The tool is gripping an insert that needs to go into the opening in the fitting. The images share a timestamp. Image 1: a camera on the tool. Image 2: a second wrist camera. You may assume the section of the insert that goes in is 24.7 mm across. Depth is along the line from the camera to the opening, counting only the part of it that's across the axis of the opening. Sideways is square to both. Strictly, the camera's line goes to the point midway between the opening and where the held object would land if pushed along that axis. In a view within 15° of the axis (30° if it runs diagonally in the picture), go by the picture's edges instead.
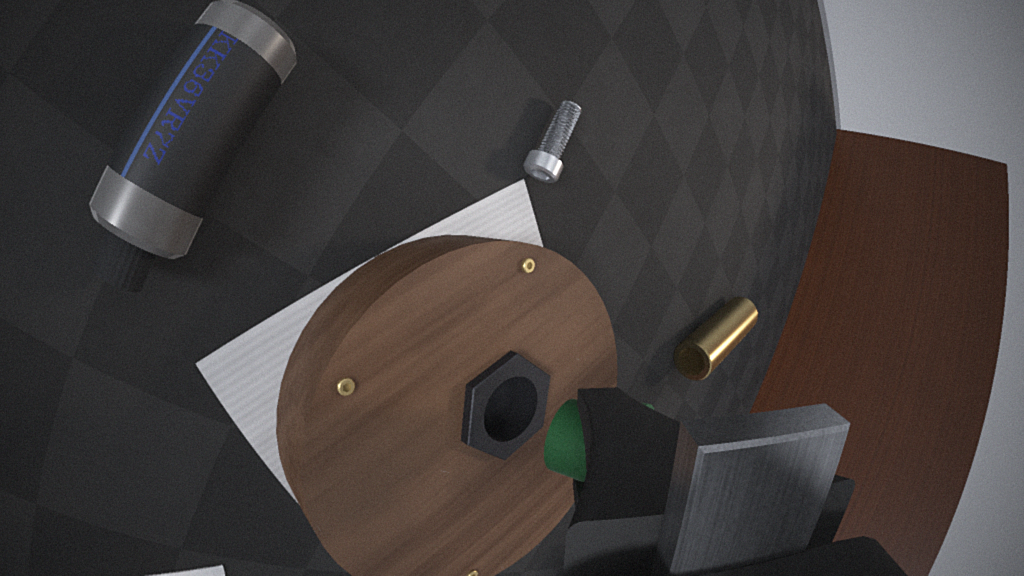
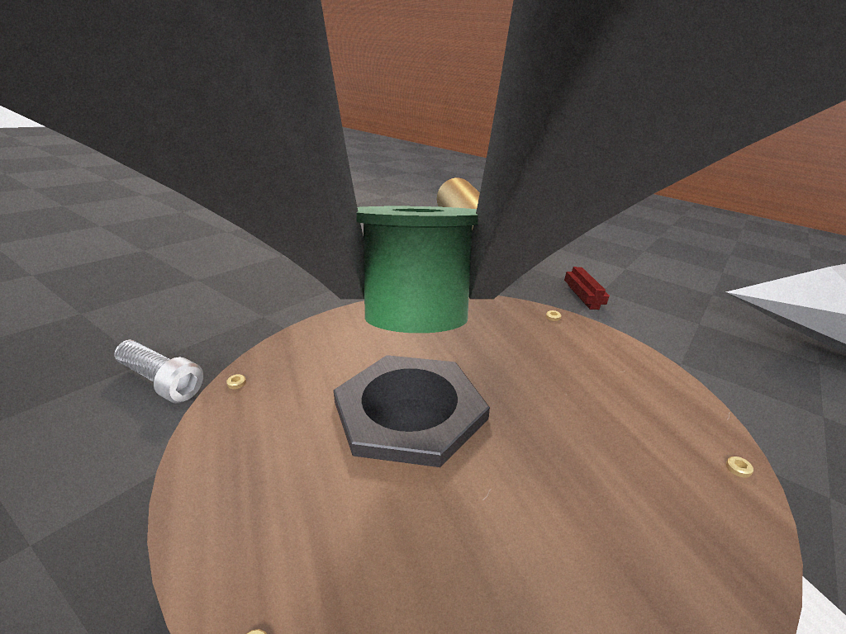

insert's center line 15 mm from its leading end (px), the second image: (417,255)
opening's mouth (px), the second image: (409,397)
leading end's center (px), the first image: (563,434)
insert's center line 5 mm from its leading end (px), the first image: (577,439)
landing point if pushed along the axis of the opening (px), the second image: (416,390)
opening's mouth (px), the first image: (511,409)
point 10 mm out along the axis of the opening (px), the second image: (409,366)
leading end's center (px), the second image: (416,317)
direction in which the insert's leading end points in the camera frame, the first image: [-0.82, -0.13, 0.56]
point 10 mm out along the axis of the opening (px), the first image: (531,419)
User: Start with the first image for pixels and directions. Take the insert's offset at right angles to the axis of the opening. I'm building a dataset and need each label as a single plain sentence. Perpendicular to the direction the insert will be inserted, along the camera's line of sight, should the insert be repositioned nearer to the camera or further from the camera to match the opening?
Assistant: It should be repositioned nearer to the camera.
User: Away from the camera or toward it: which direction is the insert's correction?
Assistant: Toward the camera.
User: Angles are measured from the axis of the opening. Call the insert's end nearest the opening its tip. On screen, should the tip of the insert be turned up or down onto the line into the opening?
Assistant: up
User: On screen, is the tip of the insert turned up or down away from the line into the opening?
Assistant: down
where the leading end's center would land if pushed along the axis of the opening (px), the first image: (517,411)
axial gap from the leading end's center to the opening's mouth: 22.6 mm
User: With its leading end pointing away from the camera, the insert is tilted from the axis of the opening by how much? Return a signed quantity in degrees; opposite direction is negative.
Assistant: -12
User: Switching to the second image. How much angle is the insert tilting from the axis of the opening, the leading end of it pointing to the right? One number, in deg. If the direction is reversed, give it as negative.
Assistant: -1
